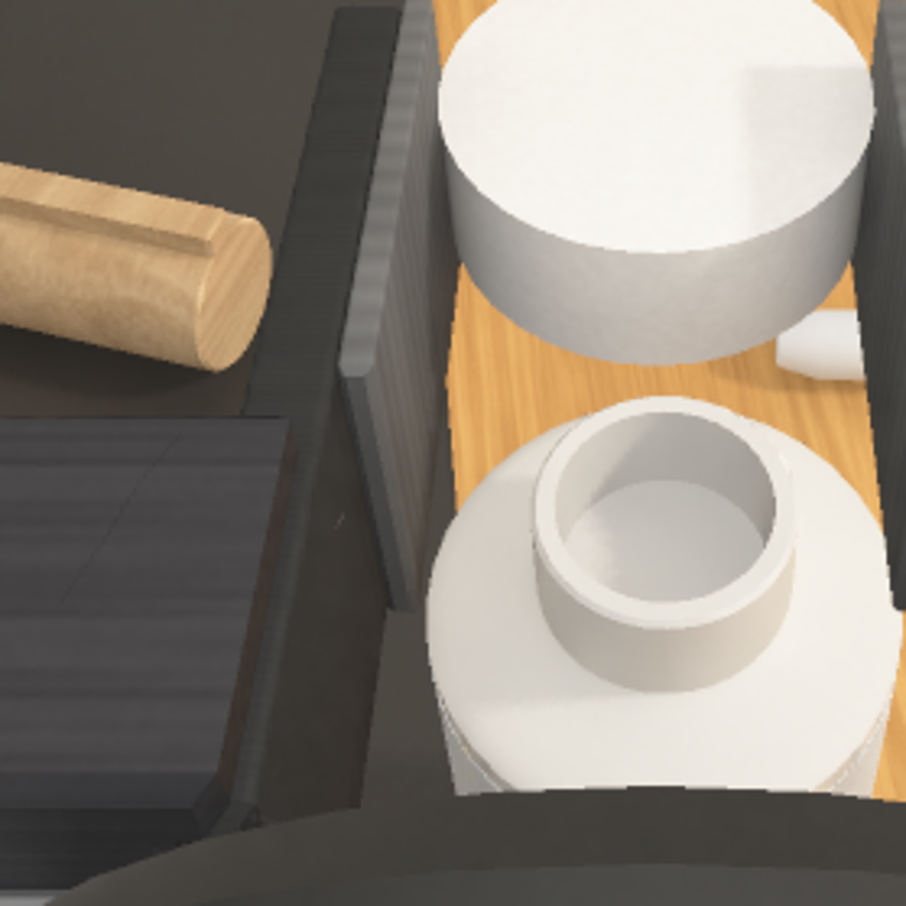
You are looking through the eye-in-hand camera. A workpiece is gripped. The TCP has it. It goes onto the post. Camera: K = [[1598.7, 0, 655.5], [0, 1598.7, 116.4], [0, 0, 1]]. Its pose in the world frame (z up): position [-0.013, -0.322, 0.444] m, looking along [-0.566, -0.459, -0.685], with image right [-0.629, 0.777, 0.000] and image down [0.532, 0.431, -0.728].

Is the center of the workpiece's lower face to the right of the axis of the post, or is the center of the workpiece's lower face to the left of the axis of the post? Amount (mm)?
1 mm left
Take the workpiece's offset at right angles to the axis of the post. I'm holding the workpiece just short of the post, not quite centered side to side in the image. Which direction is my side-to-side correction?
Rightward.
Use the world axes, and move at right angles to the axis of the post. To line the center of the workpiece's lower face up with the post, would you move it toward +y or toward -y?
+y
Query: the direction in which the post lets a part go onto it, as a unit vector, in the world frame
[0.00, 0.00, -1.00]
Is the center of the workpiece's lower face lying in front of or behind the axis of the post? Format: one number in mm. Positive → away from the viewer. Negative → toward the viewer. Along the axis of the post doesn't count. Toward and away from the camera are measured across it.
0
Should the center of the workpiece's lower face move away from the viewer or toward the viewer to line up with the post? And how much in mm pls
0 mm
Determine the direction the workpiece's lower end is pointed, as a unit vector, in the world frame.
[0.00, -0.01, -1.00]
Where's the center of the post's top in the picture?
(665,502)
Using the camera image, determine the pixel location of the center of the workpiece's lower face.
(655,206)
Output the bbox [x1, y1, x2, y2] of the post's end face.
[536, 397, 794, 620]
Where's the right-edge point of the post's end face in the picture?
(794,502)
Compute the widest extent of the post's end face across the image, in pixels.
259
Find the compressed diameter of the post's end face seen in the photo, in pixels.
222
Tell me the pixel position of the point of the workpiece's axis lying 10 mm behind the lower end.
(656,101)
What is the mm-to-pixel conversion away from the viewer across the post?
10.0
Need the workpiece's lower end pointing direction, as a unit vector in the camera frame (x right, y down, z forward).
[-0.01, 0.73, 0.69]
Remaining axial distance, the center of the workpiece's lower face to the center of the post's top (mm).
36 mm
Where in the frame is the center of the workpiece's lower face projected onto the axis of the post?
(667,209)
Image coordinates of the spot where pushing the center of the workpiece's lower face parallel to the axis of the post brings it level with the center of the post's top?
(655,499)
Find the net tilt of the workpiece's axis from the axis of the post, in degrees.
0
